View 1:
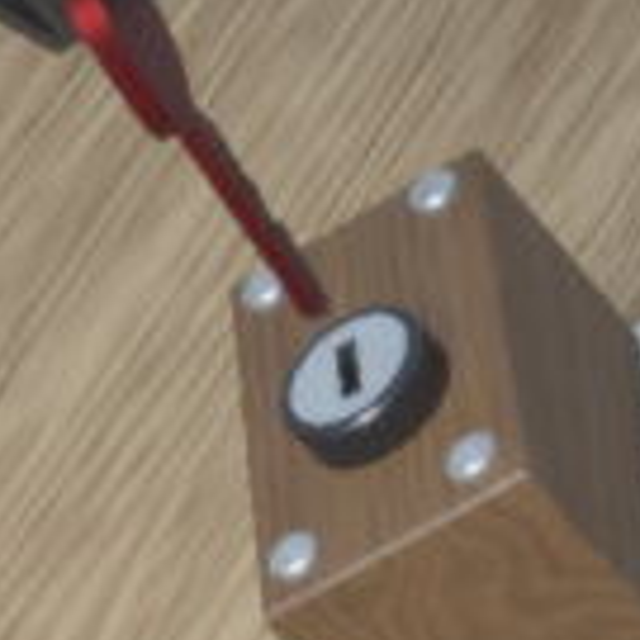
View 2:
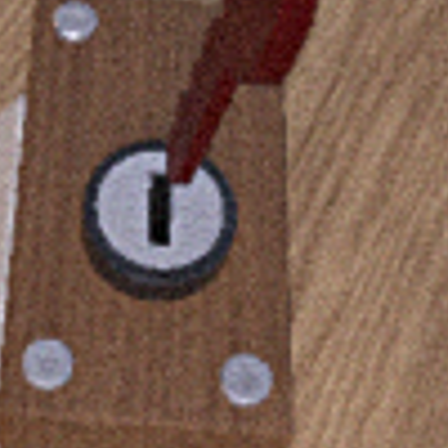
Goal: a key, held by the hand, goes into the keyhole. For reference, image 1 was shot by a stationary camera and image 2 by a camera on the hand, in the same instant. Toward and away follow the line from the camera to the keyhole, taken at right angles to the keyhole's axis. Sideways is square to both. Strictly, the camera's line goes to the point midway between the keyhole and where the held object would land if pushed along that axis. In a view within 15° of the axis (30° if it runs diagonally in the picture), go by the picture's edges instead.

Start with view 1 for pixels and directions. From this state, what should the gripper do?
Tilt the key's tail end 6.1 degrees left, pivoting on its tip. Twist it 3.0 degrees clockwise, as seen from its tail end. Shift the key 2.0 mm left and 2.2 mm to the near side. Then guide it straight in.
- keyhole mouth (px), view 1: [348, 369]
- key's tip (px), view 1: [321, 310]
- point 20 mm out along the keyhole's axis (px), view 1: [240, 250]
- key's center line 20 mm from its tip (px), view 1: [229, 178]
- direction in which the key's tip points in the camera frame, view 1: [0.39, 0.66, 0.64]
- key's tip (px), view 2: [174, 162]
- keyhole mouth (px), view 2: [159, 208]
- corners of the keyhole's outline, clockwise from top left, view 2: [149, 171], [172, 173], [170, 246], [146, 244]
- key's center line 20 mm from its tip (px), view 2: [213, 74]
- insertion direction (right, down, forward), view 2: [-0.01, 0.57, 0.82]
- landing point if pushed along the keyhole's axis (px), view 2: [169, 186]
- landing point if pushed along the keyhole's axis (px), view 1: [355, 347]
